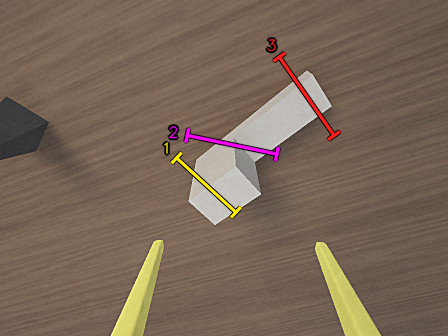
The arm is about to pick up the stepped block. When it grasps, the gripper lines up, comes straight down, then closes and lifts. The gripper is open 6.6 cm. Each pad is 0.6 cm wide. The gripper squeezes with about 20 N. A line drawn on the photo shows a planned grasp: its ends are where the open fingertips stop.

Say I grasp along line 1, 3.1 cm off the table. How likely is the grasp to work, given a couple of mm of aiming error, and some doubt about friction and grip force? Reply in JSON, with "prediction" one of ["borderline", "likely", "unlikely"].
{"prediction": "likely"}
